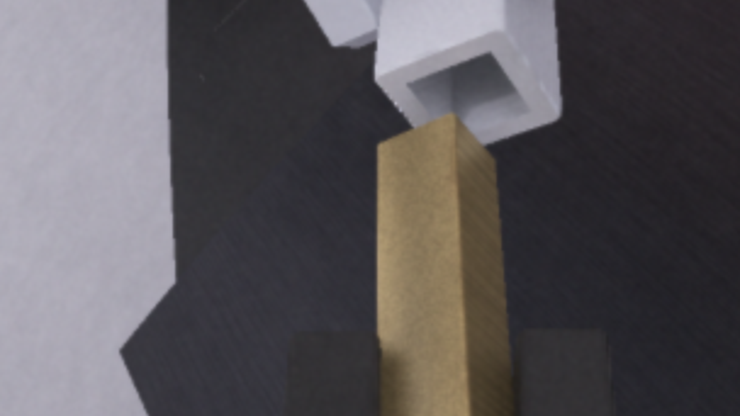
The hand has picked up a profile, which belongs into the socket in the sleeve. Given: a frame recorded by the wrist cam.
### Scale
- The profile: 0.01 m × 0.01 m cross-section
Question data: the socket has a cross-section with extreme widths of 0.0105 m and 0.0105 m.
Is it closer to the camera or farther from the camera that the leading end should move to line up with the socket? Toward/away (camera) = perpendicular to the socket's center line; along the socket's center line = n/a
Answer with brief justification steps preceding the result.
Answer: Leading end at (437, 153), socket at (469, 97)
Gap along the axis ≈ 4.4 mm
Pushed straight in, it lands at (438, 125)
Its miss has a component of 28.5 px farther from the camera
Scale that way ≈ 6.16 px/mm
Offset = 28.5 / 6.16 = 4.6 mm
Answer: closer
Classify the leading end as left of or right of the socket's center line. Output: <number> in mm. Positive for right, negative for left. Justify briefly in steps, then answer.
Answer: Leading end at (437, 153), socket at (469, 97)
Gap along the axis ≈ 4.4 mm
Pushed straight in, it lands at (438, 125)
Its miss has a component of 30.8 px left
Scale that way ≈ 8.82 px/mm
Offset = 30.8 / 8.82 = 3.5 mm
Answer: -3.5
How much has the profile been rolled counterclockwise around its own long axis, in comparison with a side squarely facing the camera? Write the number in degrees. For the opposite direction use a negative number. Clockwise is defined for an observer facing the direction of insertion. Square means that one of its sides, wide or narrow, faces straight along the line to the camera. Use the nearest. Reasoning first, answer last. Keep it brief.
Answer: Across its leading end, its midline runs from (399, 169) to (476, 137)
Square to the camera, that would run from (392, 155) to (481, 152)
So it's rolled about 29° counterclockwise
Answer: 29
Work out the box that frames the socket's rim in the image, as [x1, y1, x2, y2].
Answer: [405, 51, 532, 140]
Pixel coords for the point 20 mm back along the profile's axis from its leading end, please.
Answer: (442, 300)
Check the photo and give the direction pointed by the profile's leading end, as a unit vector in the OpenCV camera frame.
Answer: [-0.07, -0.89, 0.44]
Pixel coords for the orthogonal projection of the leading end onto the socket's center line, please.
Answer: (469, 125)
